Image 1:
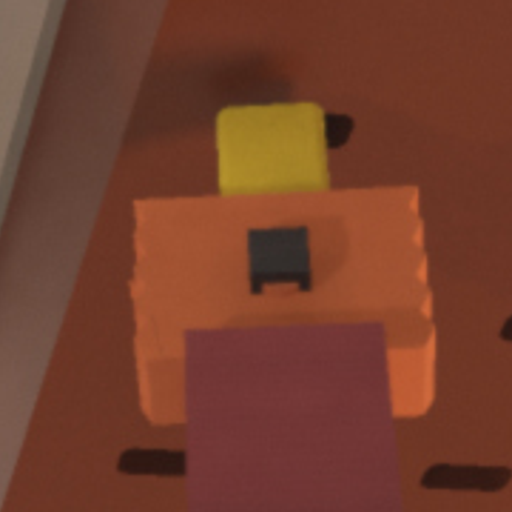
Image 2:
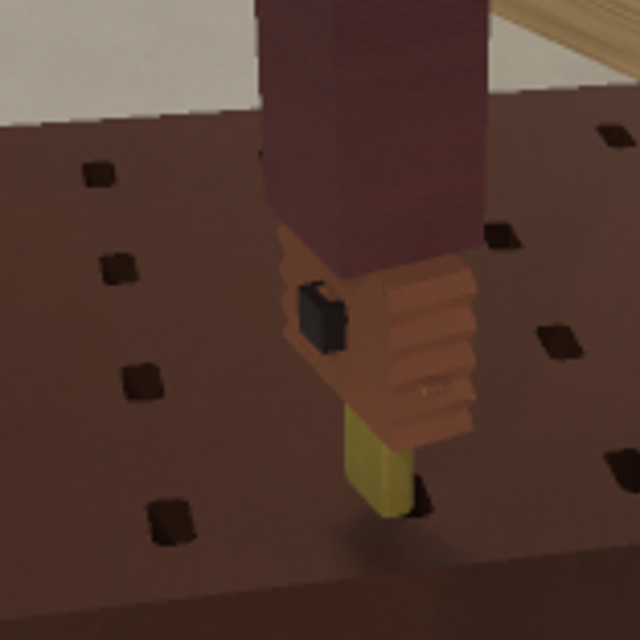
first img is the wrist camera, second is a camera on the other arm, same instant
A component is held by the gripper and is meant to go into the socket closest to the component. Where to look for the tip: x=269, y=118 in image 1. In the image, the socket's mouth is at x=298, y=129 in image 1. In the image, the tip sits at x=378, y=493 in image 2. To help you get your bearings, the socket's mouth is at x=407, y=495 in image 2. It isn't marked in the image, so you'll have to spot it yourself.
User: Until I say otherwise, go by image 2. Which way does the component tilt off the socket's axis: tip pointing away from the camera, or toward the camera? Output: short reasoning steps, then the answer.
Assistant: If it were straight, the component would be seen about 62° from end-on
It's seen about 55° from end-on
Its tail end leans 62 - 55 = 7° toward the camera, so its tip points away from the camera
So: Away
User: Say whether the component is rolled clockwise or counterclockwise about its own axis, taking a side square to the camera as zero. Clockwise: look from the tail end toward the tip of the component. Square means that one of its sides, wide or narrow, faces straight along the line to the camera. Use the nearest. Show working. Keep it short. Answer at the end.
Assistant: Across its tip, its midline runs from x=363, y=498 to x=393, y=489
Square to the camera, that would run from x=361, y=493 to x=395, y=493
So it's rolled about 27° counterclockwise
So: Counterclockwise
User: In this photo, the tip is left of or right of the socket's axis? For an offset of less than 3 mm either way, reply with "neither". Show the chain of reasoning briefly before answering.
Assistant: Tip at x=378, y=493, socket at x=407, y=495
Gap along the axis ≈ 2.3 mm
Pushed straight in, it lands at x=380, y=518
Its miss has a component of 28.4 px left
Scale that way ≈ 12.29 px/mm
Offset = 28.4 / 12.29 = 2.3 mm
So: neither
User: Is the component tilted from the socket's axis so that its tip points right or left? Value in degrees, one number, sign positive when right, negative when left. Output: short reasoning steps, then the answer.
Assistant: Tip at x=378, y=493
30 mm back along its center line: x=373, y=148
If it were straight, that would be at x=350, y=125
The difference has a component of 21.0 px right
At about 14.05 px/mm, that's 21.0 / 14.05 = 1.5 mm
Its tail end leans asin(1.5 / 30) = 3° that way, so its tip points left
So: -3
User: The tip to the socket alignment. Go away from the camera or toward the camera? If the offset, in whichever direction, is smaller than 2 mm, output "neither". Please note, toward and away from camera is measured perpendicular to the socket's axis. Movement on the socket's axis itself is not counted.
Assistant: Away
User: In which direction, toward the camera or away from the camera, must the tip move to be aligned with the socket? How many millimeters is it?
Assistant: Away, 3.8 mm
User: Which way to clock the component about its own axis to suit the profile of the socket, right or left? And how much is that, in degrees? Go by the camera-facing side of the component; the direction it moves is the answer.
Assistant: Left, 18 degrees
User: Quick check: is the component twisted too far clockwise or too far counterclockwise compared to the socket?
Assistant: counterclockwise
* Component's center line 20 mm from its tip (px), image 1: x=282, y=338
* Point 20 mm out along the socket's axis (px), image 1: x=358, y=342
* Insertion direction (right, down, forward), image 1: [-0.07, -0.71, 0.70]
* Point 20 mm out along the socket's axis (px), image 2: x=391, y=265
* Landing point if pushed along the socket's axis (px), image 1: x=263, y=96
